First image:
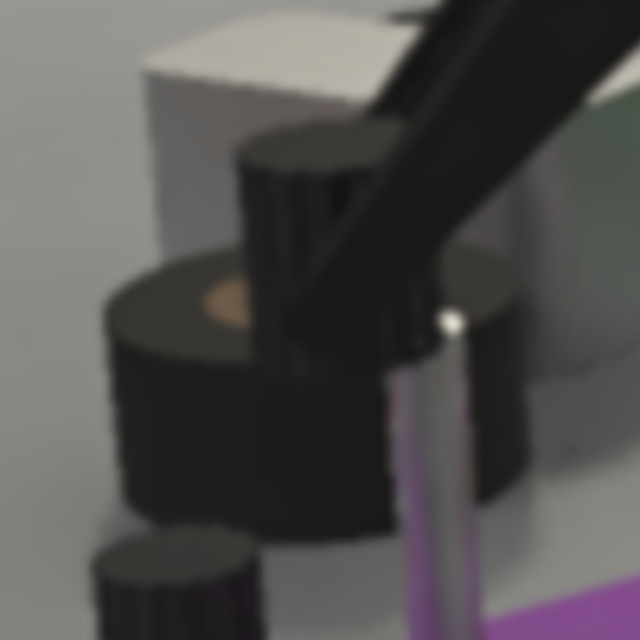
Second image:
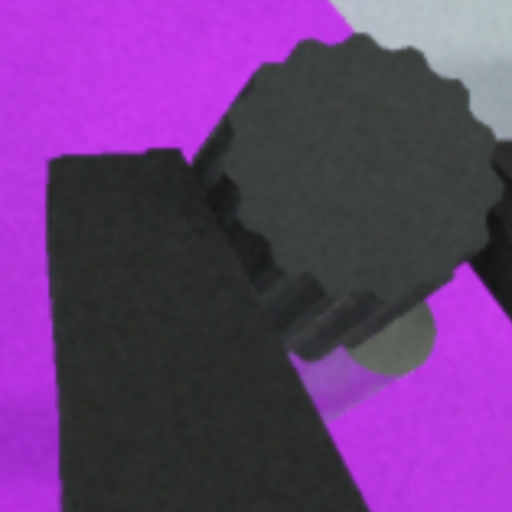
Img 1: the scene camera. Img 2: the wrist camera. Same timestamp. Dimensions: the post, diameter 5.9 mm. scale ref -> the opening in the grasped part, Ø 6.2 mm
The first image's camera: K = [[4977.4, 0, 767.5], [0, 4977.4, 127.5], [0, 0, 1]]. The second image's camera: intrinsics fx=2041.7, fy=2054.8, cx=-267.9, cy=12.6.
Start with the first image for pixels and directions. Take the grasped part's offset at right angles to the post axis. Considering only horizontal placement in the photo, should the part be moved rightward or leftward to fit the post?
It should be moved rightward.

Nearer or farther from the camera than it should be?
nearer

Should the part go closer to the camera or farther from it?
Farther
